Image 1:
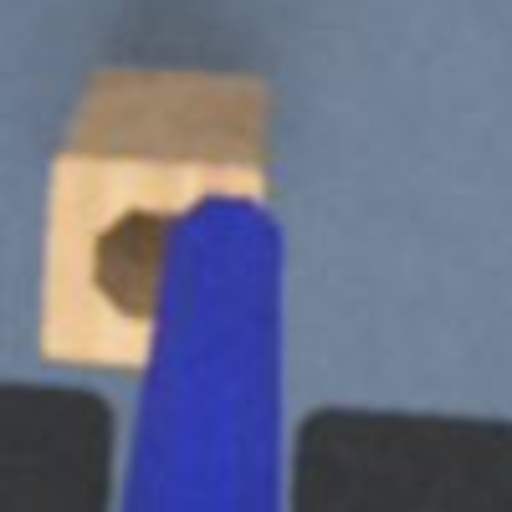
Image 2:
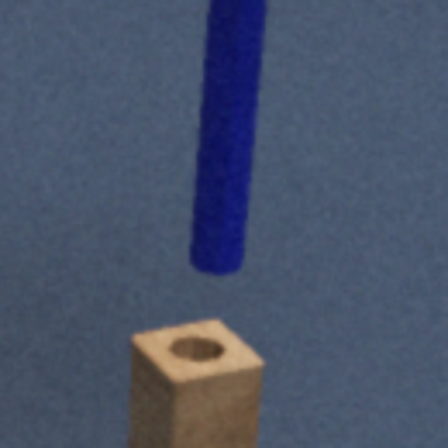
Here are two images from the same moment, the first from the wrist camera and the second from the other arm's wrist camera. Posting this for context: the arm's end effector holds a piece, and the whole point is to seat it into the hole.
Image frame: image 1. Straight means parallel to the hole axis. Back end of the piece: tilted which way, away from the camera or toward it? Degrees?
Away from the camera, 2°
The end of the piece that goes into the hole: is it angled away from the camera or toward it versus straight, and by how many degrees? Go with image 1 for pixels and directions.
Toward the camera, 2°
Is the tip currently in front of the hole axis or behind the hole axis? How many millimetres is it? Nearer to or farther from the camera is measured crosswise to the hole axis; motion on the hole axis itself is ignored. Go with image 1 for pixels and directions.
5.3 mm in front
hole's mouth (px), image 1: [150, 265]
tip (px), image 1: [224, 248]
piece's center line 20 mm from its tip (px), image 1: [214, 360]
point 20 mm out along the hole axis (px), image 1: [131, 360]
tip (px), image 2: [216, 263]
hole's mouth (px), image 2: [196, 348]
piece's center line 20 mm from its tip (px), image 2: [226, 139]
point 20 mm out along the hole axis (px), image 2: [203, 224]
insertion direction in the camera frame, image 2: [-0.01, 0.90, 0.43]
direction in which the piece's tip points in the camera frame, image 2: [-0.02, 0.89, 0.46]
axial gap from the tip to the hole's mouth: 10.8 mm
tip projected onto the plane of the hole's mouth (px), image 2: [212, 328]
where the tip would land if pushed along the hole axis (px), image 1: [228, 204]
